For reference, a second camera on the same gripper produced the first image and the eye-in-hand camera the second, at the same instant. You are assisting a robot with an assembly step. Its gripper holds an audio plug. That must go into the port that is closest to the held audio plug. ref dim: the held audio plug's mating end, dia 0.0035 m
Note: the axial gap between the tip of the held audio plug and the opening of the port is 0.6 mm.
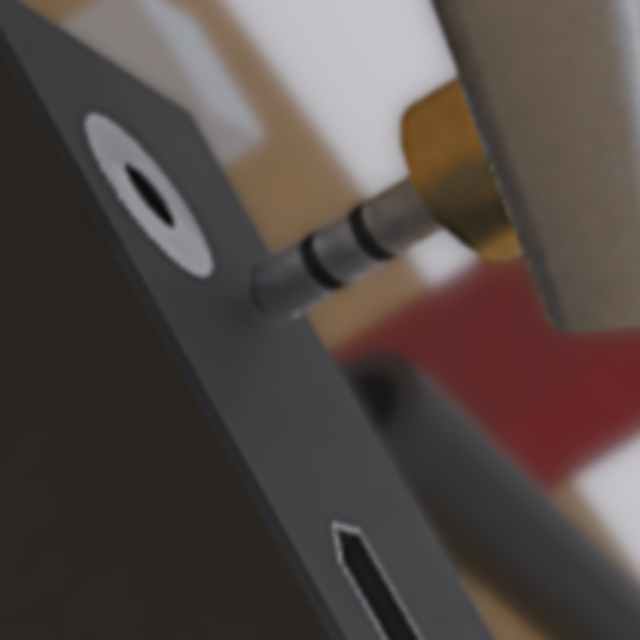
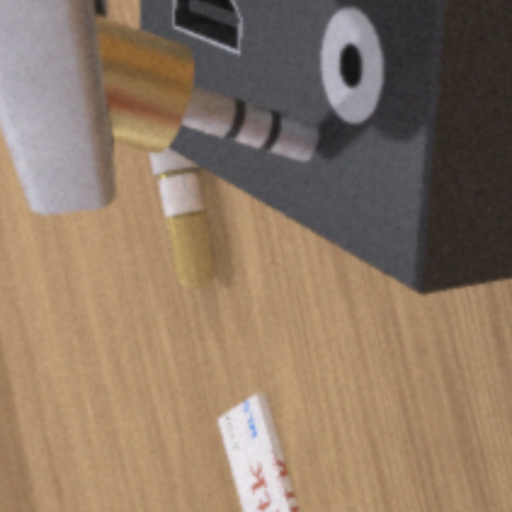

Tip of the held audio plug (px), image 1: (267, 296)
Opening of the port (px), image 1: (149, 196)
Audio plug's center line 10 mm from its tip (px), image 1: (405, 214)
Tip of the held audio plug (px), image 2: (313, 144)
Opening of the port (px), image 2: (351, 65)
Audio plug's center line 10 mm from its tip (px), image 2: (212, 112)
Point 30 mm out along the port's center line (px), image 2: (4, 91)
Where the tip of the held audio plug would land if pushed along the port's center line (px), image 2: (319, 143)
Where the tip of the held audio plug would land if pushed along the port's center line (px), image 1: (257, 301)

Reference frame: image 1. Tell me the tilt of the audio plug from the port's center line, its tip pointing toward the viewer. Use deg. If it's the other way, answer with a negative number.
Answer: -21

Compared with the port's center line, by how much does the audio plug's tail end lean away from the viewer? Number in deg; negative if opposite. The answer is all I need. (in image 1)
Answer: -21

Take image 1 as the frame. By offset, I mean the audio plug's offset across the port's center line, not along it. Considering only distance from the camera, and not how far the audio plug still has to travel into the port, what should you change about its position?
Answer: Move it closer to the camera

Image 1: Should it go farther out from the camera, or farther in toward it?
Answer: Farther in toward the camera, 5.2 mm.

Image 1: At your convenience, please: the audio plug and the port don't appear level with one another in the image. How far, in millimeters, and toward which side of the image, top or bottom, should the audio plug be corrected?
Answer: Toward the top, 7.4 mm

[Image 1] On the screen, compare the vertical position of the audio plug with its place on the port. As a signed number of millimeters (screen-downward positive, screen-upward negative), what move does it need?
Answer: -7.4 mm

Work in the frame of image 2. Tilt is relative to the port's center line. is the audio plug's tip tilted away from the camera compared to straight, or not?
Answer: no

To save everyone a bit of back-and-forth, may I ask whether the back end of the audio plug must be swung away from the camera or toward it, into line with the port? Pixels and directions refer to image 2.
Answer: Toward
